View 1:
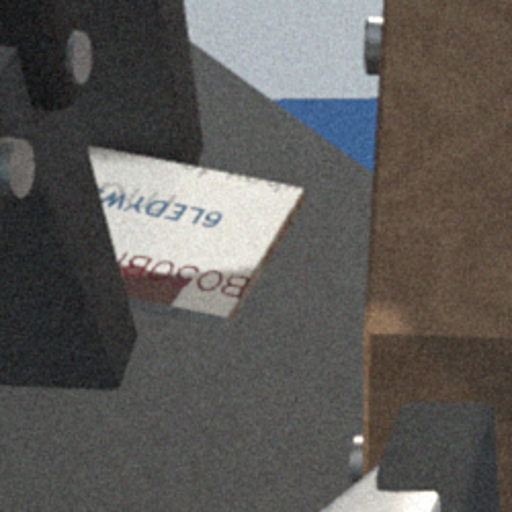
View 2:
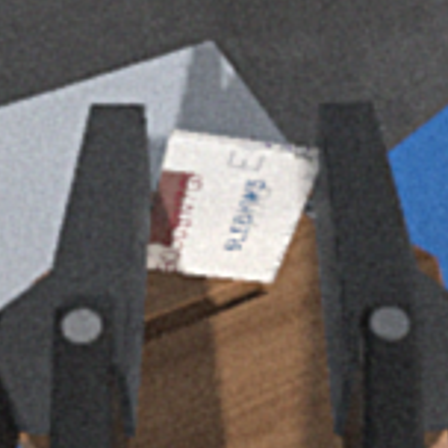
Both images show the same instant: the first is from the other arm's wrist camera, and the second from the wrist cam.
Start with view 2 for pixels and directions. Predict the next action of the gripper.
Swing the held memory card's tail end 14 deg left, pivoting on its leading end. Roll it 24 deg counterclockwise, as seen from its tail end. Shift the held memory card 1.5 mm left and 1.6 mm away from the camera. Then push it straight in.
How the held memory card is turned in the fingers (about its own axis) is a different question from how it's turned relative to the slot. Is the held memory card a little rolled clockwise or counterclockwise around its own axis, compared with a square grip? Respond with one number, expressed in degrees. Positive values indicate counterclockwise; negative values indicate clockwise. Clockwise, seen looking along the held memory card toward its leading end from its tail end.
1
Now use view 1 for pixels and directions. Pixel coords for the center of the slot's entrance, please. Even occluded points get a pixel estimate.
(383, 276)
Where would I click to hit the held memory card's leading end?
(269, 254)
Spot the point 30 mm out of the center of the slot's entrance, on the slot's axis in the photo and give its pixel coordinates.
(132, 264)
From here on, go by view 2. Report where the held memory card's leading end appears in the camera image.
(205, 270)
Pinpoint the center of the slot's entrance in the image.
(200, 307)
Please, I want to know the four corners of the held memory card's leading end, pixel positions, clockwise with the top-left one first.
(138, 257), (271, 273), (271, 282), (138, 266)
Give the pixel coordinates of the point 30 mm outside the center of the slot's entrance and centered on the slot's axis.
(191, 208)
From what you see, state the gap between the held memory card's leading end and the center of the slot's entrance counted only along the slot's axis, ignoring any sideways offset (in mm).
14.1 mm
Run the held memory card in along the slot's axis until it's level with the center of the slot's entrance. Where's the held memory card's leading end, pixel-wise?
(209, 314)
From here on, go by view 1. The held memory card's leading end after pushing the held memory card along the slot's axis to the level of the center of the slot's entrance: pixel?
(384, 260)
